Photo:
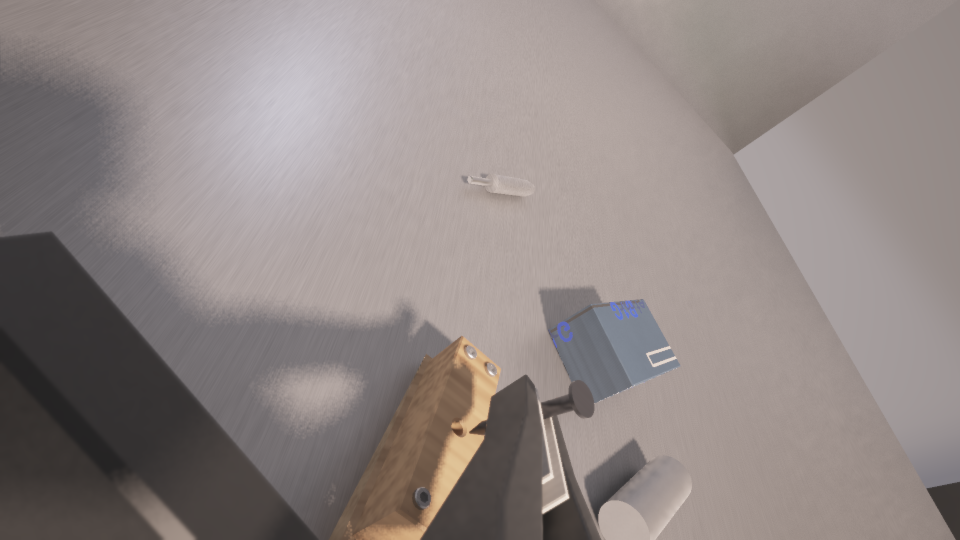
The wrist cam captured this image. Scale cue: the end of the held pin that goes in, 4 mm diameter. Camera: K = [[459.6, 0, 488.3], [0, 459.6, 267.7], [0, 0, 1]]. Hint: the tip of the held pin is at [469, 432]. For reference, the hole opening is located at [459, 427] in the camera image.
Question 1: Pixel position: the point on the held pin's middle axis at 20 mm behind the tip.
[523, 416]

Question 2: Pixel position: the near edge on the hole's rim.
[454, 430]

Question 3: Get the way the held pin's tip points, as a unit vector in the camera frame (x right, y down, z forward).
[-0.71, 0.41, 0.57]

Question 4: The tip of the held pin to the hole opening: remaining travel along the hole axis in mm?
3.3 mm

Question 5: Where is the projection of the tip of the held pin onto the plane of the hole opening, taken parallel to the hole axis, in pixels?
[462, 437]

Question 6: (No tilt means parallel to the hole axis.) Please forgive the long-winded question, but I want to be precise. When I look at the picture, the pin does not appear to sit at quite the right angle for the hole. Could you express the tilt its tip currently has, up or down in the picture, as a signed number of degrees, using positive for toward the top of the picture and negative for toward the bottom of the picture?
+10°

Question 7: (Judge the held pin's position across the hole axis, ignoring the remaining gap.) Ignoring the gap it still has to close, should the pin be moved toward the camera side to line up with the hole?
No

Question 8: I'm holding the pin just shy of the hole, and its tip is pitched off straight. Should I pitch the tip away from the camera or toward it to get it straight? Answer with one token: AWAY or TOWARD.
TOWARD

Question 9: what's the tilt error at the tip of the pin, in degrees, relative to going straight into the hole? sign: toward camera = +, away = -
-4°
